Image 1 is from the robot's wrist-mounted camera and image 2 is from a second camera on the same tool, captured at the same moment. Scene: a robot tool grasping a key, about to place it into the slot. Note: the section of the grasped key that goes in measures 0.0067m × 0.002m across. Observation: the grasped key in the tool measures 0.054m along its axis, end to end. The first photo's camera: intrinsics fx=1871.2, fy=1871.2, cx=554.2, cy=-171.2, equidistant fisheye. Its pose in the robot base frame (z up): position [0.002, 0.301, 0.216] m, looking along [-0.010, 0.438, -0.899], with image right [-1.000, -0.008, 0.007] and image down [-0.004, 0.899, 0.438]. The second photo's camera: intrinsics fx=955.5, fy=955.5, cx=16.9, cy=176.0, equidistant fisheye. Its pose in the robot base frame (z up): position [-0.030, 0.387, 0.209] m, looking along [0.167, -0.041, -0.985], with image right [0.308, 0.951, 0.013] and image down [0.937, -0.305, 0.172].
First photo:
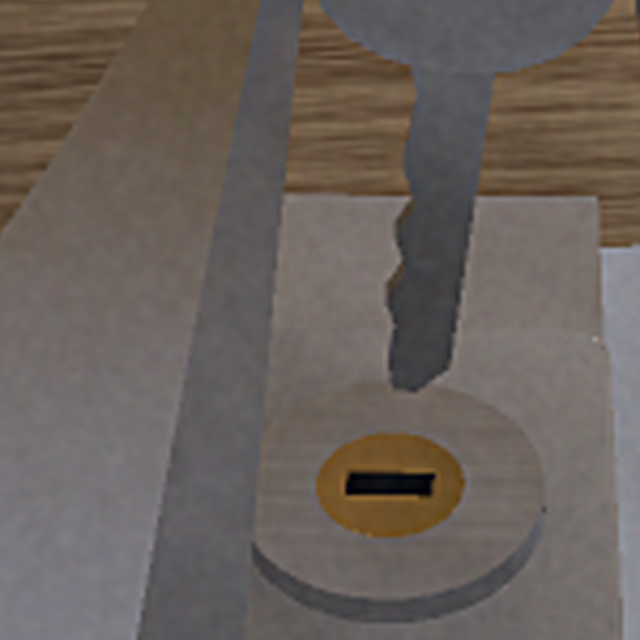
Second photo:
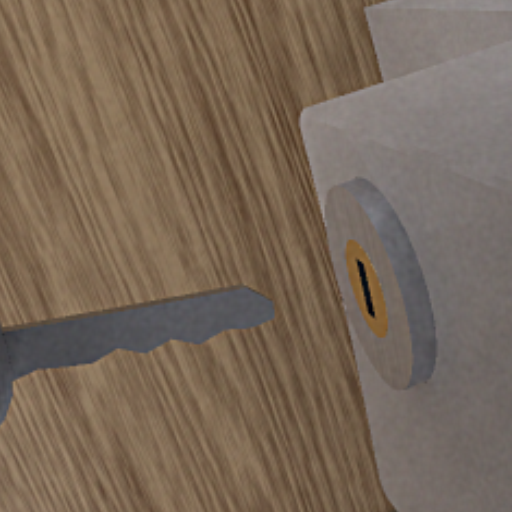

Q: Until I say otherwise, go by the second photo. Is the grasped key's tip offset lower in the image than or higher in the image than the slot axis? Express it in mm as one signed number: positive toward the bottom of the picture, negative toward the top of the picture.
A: -1.6
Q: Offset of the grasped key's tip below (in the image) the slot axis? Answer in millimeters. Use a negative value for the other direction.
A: -1.6
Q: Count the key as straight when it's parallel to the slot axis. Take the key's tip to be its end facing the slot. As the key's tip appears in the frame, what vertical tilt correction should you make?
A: Tip tilted up
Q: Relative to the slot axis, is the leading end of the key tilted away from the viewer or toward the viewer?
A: away
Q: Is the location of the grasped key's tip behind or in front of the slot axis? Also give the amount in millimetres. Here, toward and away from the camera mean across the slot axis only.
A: 0.6 mm in front
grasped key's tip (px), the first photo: [404, 382]
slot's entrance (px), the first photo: [390, 484]
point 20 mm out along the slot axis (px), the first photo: [378, 309]
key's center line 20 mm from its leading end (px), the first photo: [430, 189]
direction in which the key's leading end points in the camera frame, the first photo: [-0.14, 0.90, 0.42]
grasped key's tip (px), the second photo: [271, 307]
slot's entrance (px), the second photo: [366, 288]
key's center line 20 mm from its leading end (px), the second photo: [107, 339]
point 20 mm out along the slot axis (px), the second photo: [213, 342]
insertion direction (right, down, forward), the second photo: [0.95, -0.31, -0.04]
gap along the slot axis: 12.1 mm
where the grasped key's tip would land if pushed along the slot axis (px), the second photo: [363, 275]
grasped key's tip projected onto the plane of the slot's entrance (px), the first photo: [410, 484]
